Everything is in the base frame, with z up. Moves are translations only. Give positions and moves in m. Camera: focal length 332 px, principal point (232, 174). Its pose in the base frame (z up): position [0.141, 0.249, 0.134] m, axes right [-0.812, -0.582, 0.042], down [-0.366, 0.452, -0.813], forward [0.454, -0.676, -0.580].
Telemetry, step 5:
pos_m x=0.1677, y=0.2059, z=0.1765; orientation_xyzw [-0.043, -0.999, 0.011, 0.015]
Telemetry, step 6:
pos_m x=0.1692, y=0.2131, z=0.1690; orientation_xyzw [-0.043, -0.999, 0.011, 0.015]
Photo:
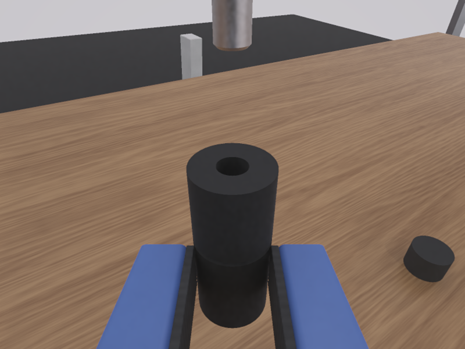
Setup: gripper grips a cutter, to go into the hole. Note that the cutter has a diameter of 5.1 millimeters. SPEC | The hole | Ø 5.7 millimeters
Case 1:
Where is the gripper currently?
x=0.1692, y=0.2131, z=0.1690

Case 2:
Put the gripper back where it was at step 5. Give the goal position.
x=0.1677, y=0.2059, z=0.1765

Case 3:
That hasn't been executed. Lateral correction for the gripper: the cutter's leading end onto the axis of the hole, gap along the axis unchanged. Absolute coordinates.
x=0.1691, y=0.2132, z=0.1690
